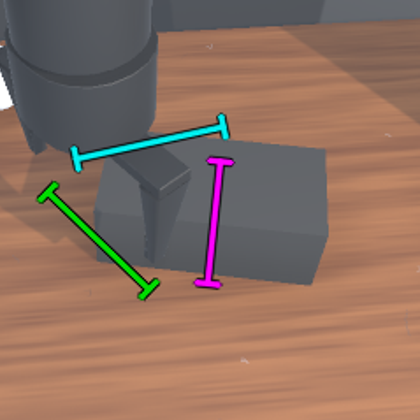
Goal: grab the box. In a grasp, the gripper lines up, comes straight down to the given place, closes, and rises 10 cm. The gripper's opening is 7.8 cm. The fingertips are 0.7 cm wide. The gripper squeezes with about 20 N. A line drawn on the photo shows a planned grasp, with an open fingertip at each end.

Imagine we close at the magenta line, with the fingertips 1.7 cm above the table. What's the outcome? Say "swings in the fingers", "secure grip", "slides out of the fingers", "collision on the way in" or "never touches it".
secure grip
